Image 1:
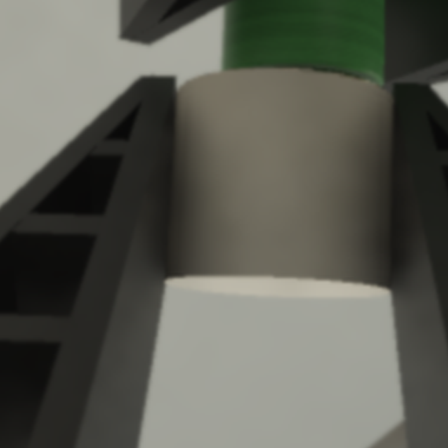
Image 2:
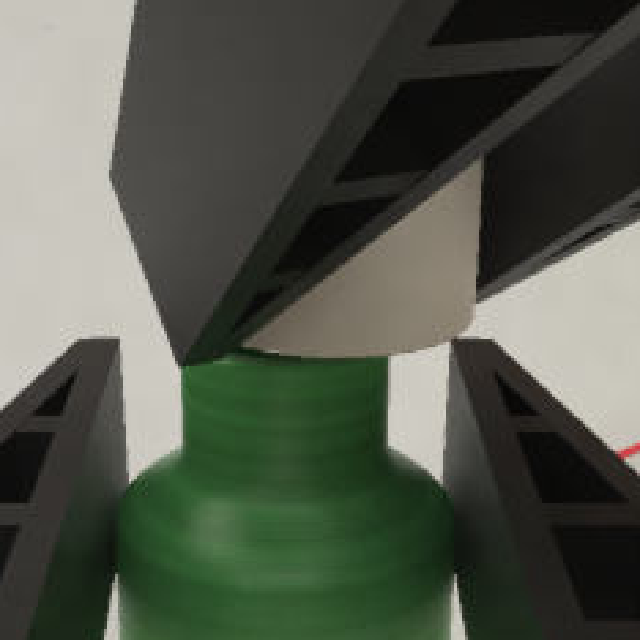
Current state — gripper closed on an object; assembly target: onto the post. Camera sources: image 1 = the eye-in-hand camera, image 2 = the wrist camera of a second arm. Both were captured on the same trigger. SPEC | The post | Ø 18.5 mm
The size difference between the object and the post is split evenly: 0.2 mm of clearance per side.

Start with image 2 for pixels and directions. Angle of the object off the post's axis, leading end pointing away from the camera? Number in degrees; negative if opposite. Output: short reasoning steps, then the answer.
If it were straight, the object would be seen about 72° from end-on
It's seen about 72° from end-on
Its tail end leans 72 - 72 = 0°
Answer: 0

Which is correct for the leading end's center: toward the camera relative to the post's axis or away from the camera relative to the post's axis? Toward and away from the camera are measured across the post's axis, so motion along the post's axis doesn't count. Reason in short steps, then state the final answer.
Image 2: leading end at (334,312), post at (285,329)
Image 1: leading end at (285,95), post at (301,84)
Let g be the gap along the axis, d the offset away from image 2's camera, and s the offset to the right in image 2
s ≈ 4.2 mm
In image 2 it looks 1.5 mm out along the axis: 0.95 g + 0.32 d - 0.01 s = 1.5
In image 1 it looks -1.8 mm across the axis (right is positive): -0.58 d - 0.82 s = -1.8
Solving: g = 2.6 mm, d = -2.8 mm
Answer: Toward

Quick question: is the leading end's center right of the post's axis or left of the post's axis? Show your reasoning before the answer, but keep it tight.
Leading end at (334,312), post at (285,329)
Gap along the axis ≈ 2.5 mm
Pushed straight on, it lands at (333,341)
Its miss has a component of 48.6 px right
Scale that way ≈ 11.57 px/mm
Offset = 48.6 / 11.57 = 4.2 mm
Answer: Right
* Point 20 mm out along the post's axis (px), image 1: (296,262)
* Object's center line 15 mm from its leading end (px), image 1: (279,233)
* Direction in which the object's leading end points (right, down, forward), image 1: [0.04, -0.96, 0.27]
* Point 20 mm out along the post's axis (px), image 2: (285,100)
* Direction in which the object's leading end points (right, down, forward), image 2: [-0.01, 0.94, 0.34]
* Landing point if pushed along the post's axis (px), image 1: (285,73)
